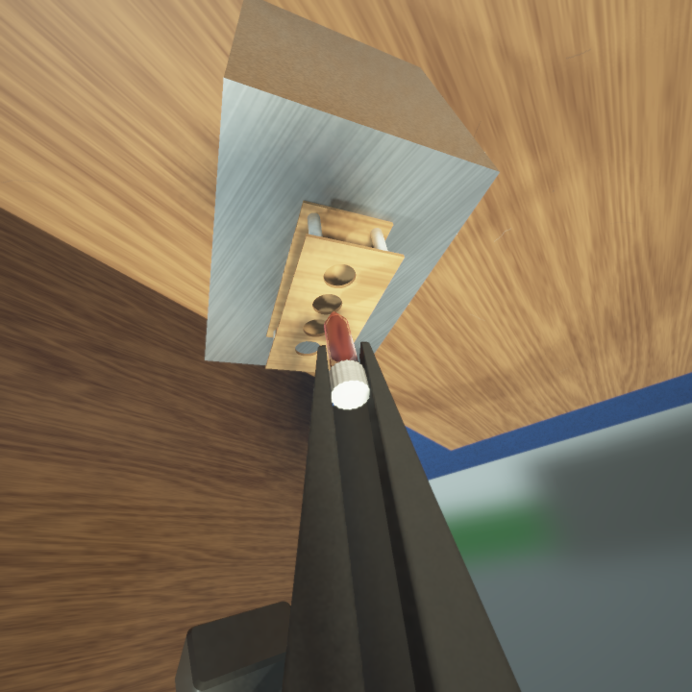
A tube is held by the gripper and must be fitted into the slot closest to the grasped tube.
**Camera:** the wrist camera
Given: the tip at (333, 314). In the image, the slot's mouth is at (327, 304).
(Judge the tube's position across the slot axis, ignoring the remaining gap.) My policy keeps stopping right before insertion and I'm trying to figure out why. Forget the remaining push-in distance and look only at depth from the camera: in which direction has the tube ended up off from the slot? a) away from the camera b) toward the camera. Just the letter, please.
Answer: b

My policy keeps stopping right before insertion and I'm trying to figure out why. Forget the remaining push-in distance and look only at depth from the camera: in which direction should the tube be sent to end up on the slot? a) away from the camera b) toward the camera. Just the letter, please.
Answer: a

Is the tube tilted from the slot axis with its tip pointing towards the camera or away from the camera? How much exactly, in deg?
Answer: away, 17°

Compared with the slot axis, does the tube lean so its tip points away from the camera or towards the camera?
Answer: away
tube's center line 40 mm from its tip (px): (347, 381)
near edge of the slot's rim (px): (326, 294)
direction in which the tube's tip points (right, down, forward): [-0.13, -0.58, 0.81]
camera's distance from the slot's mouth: 14.7 cm
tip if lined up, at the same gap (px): (328, 316)
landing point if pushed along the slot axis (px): (332, 302)
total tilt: 17°
